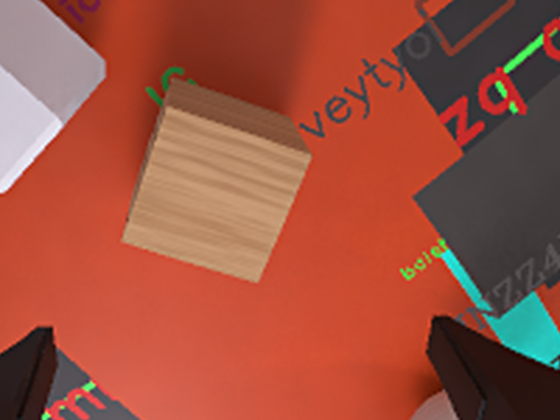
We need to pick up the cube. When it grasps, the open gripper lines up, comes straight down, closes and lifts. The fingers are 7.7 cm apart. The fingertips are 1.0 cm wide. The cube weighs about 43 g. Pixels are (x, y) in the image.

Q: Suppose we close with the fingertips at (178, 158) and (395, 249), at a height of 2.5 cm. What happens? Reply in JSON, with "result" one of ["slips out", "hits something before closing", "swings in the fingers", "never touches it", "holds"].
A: {"result": "hits something before closing"}
